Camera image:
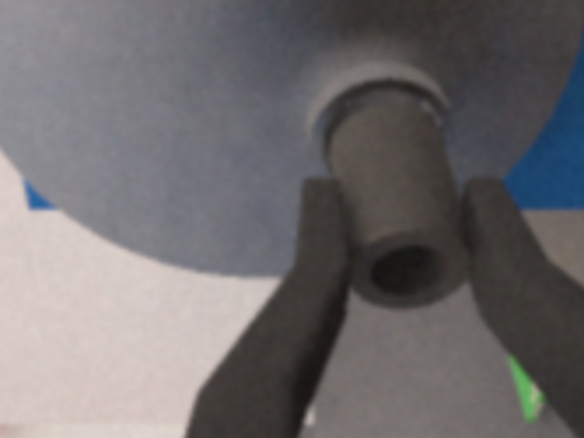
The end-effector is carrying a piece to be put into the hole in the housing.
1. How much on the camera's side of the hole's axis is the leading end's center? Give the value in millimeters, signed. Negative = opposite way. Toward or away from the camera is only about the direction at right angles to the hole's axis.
2

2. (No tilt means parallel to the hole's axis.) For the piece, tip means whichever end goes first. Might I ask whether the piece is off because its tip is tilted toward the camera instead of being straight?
Yes

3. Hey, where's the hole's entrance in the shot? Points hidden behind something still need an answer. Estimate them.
[381, 143]

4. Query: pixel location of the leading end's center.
[386, 147]

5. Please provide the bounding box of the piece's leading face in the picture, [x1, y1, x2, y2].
[330, 103, 442, 187]

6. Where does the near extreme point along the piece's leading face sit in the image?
[375, 104]

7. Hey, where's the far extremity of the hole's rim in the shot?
[391, 187]

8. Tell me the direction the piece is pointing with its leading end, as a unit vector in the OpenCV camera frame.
[0.00, -0.72, 0.69]

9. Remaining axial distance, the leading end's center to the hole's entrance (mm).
4 mm

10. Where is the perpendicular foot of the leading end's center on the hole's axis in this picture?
[384, 156]

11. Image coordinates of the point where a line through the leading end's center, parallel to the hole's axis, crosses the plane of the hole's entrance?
[383, 134]

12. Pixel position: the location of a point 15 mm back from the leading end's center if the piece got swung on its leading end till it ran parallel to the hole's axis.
[399, 202]

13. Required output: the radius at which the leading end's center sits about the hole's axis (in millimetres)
2
